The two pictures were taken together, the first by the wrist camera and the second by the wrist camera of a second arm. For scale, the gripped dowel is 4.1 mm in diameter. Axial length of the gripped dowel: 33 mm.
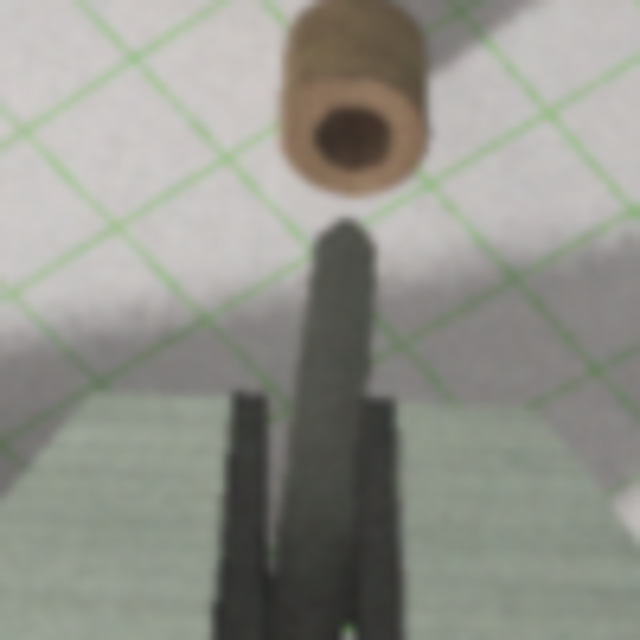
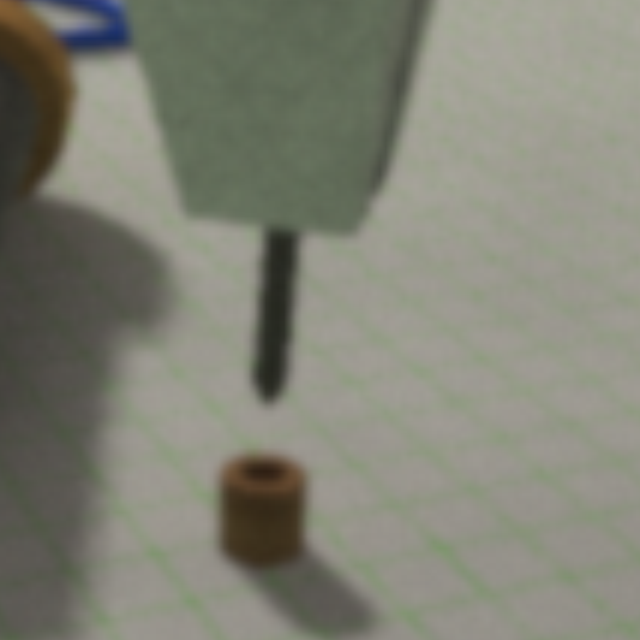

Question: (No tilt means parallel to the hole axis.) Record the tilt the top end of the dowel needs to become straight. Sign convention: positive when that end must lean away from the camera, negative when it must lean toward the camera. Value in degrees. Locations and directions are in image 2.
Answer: -3°

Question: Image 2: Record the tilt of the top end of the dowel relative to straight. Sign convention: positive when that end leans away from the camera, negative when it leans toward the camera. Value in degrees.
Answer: 3°
